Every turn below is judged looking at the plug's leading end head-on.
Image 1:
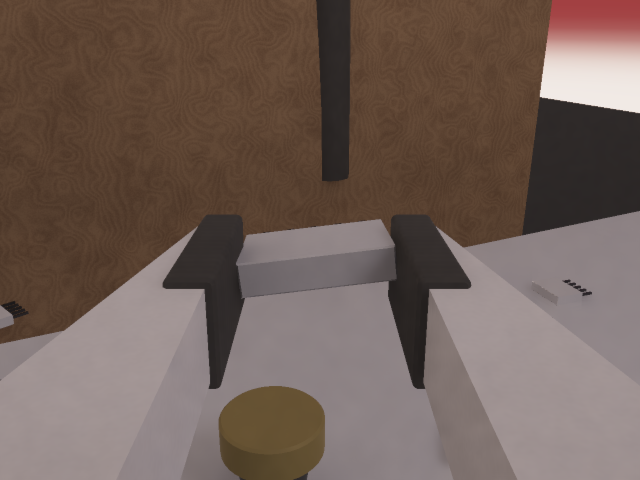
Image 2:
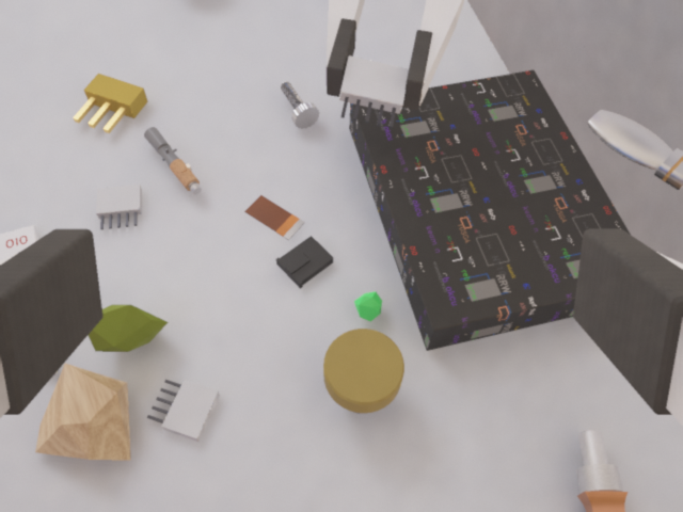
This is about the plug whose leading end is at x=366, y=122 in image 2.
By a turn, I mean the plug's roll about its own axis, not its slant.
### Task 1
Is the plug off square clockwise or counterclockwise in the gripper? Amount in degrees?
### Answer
clockwise, 7°
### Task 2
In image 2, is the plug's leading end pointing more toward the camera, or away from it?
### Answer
toward
